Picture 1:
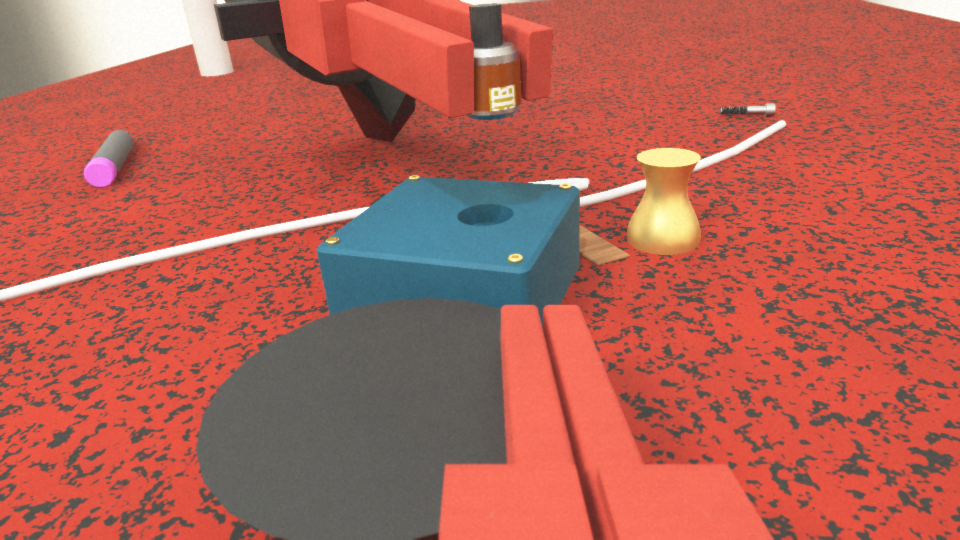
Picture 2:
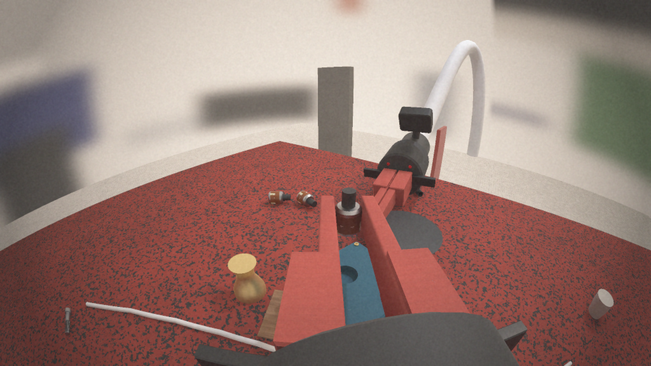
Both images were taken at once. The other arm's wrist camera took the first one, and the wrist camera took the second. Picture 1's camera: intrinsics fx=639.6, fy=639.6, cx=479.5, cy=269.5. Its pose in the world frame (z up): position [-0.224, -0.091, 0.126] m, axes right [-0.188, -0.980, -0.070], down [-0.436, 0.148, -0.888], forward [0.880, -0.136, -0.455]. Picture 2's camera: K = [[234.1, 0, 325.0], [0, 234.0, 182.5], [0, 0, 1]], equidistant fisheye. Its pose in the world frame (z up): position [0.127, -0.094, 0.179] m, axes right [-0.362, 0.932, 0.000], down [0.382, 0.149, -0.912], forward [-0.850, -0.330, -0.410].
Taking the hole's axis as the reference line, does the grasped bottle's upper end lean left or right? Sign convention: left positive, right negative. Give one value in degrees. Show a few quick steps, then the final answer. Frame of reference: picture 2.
Lower end at (347, 230)
30 mm back along its center line: (348, 195)
If it were straight, that would be at (348, 195)
The difference has a component of 0.0 px right
At about 1.43 px/mm, that's 0.0 / 1.43 = 0.0 mm
Its upper end leans asin(0.0 / 30) = 0° that way
Answer: 0
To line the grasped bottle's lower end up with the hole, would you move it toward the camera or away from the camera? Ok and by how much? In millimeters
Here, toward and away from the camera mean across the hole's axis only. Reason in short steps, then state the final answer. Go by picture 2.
Picture 2: lower end at (347, 230), hole at (345, 274)
Picture 1: lower end at (491, 113), hole at (485, 214)
Let g be the gap along the axis, d the offset away from picture 2's camera, and s the offset to the right in picture 2
s ≈ -1.0 mm
In picture 2 it looks 33.4 mm out along the axis: 0.69 g + 0.72 d = 33.4
In picture 1 it looks 33.3 mm out along the axis: 0.93 g - 0.34 d - 0.16 s = 33.3
Solving: g = 38.9 mm, d = 9.1 mm
Answer: toward, 9.1 mm
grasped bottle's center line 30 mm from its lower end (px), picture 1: (485, 18)
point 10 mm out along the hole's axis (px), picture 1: (483, 189)
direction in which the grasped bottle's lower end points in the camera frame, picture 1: [0.07, 0.89, 0.46]
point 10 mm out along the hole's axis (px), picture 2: (345, 265)
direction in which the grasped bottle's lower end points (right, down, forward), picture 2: [0.00, 0.91, 0.41]
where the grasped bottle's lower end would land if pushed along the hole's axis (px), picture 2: (344, 266)
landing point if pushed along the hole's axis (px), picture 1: (498, 221)
